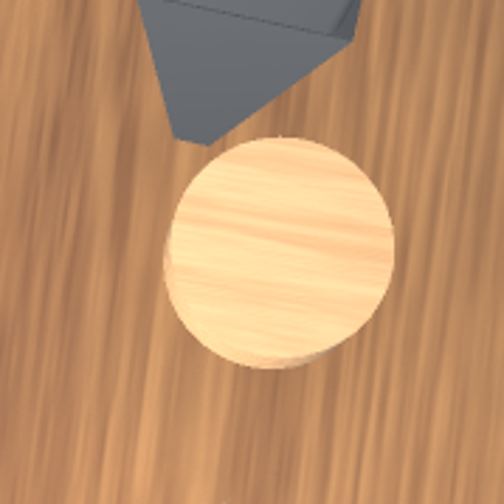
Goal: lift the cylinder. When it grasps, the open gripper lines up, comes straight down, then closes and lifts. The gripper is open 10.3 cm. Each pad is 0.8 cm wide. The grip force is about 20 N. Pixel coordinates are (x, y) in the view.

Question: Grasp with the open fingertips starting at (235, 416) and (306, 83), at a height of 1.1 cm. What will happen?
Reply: It's held firmly, and lifts cleanly.
